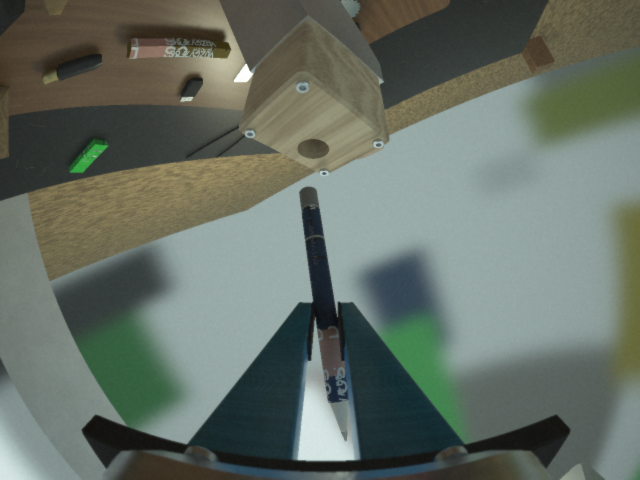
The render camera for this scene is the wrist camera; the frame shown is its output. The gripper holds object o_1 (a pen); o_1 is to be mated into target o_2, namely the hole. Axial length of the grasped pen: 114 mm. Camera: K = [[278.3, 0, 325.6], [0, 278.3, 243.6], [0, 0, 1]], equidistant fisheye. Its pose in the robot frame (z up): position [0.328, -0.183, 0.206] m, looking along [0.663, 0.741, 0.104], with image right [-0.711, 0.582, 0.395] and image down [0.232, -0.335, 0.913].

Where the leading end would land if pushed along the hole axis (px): (309, 154)
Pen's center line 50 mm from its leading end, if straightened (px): (305, 291)
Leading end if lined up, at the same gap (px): (312, 186)
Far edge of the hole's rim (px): (312, 158)
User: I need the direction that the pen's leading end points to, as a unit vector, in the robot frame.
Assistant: [0.17, 0.53, -0.83]
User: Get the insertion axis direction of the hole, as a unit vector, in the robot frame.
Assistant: [0.00, 0.56, -0.83]
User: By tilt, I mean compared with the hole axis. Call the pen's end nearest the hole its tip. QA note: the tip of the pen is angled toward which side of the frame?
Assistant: Left
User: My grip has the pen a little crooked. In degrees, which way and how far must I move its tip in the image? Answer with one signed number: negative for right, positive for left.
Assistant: -8°
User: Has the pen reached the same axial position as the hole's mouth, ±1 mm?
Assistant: No
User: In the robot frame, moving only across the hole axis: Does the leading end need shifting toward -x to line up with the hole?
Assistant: Yes
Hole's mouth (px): (313, 149)
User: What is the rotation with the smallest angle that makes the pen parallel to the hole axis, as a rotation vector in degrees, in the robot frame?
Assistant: [2, 8, 6]
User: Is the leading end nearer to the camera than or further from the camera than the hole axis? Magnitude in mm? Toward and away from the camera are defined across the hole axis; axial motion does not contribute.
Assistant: Further, 4.3 mm
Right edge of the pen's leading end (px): (314, 189)
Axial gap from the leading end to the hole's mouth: 22.9 mm
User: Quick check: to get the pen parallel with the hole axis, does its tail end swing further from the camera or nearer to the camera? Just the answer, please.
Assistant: Further
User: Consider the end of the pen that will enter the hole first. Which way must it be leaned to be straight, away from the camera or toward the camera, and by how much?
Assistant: Toward the camera, 6°
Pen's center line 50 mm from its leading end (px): (321, 288)
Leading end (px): (307, 190)
